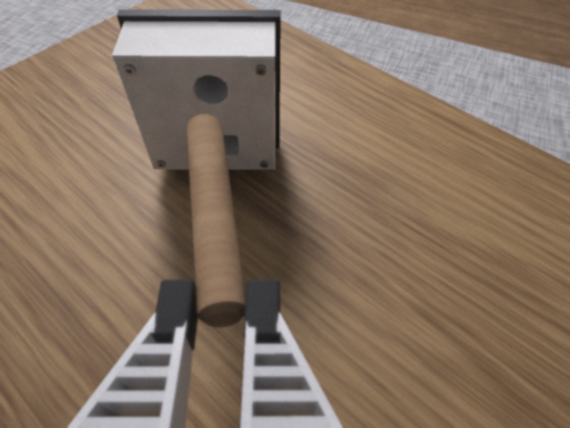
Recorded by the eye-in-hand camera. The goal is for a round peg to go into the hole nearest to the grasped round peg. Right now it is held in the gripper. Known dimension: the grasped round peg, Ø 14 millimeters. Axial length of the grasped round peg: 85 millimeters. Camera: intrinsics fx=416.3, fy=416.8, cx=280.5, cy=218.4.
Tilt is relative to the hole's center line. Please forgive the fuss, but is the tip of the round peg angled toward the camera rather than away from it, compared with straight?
No
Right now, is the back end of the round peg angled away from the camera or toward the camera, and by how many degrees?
Toward the camera, 6 degrees
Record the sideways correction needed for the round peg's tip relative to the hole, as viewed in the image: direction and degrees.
Right, 9°
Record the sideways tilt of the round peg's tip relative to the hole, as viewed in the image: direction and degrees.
Left, 9°
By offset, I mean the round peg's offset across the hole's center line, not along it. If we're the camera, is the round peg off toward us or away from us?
away from us
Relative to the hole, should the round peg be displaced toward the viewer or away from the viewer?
Toward the viewer
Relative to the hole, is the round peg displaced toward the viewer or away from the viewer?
Away from the viewer
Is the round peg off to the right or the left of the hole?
It's off to the left.
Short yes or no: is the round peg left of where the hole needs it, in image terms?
Yes
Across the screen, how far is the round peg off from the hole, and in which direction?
0.7 mm to the left
